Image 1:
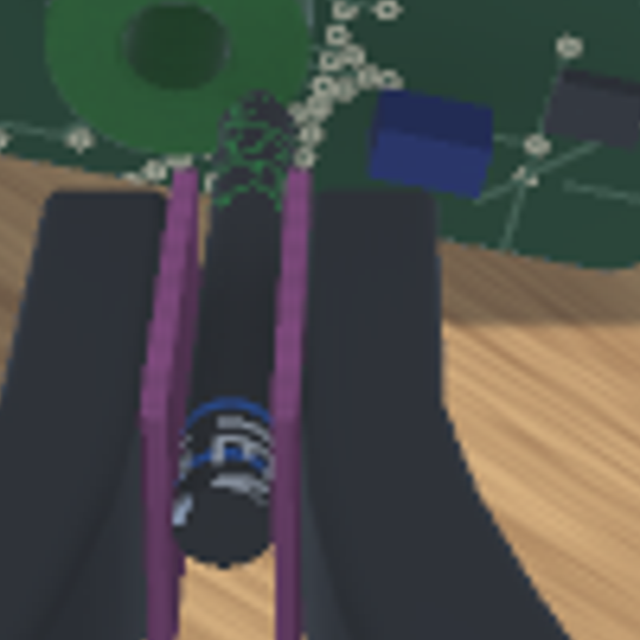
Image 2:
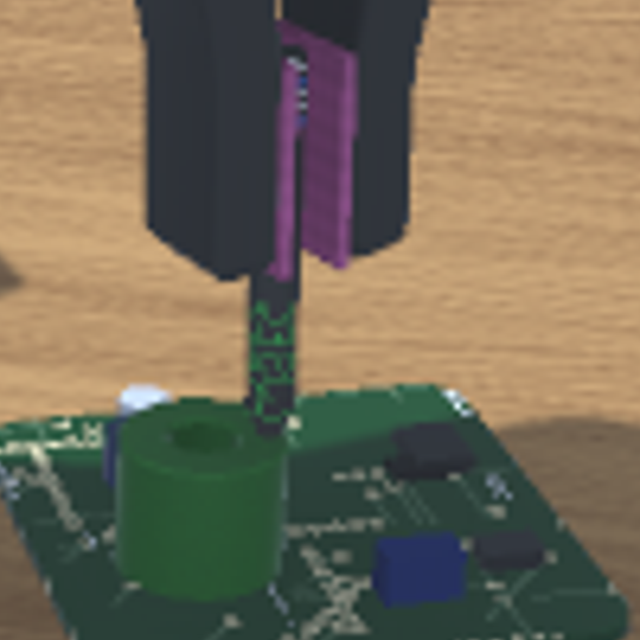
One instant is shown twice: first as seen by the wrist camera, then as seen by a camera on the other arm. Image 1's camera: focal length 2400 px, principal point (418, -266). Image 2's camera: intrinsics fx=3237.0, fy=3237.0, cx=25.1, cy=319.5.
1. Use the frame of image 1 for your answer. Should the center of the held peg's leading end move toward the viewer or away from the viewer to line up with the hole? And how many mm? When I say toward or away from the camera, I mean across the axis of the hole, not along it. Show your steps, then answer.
Image 1: leading end at (260, 105), hole at (176, 52)
Image 2: leading end at (269, 433), hole at (203, 434)
Let g be the gap along the axis, d the offset away from image 1's camera, and s the offset to the right in image 1
s ≈ 5.4 mm
In image 1 it looks 2.4 mm out along the axis: 0.57 g + 0.82 d - 0.03 s = 2.4
In image 2 it looks 0.4 mm out along the axis: 0.89 g - 0.42 d + 0.18 s = 0.4
Solving: g = 0.6 mm, d = 2.7 mm
=> 2.7 mm toward
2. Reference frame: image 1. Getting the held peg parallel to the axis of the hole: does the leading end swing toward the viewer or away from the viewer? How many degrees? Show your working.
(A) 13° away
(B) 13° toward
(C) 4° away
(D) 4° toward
If it were straight, the held peg would be seen about 36° from end-on
It's seen about 32° from end-on
Its tail end leans 36 - 32 = 4° toward the viewer, so its leading end points away from the viewer
=> D
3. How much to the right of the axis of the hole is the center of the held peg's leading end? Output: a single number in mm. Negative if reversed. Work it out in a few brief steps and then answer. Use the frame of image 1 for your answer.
Leading end at (260, 105), hole at (176, 52)
Gap along the axis ≈ 0.6 mm
Pushed straight in, it lands at (261, 99)
Its miss has a component of 90.4 px to the right
Scale that way ≈ 16.77 px/mm
Offset = 90.4 / 16.77 = 5.4 mm
=> 5.4
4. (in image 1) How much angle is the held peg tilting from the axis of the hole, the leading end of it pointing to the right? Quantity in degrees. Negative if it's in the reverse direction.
0
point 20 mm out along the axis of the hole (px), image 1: (141, 270)
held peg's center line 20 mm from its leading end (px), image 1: (242, 308)
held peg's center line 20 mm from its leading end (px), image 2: (275, 228)
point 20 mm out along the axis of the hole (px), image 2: (213, 236)
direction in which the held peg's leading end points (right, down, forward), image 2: [0.00, 0.93, 0.37]
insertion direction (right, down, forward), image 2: [-0.02, 0.90, 0.43]
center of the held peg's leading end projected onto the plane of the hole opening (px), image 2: (268, 439)
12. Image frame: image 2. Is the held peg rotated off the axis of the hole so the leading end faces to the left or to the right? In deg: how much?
1° right
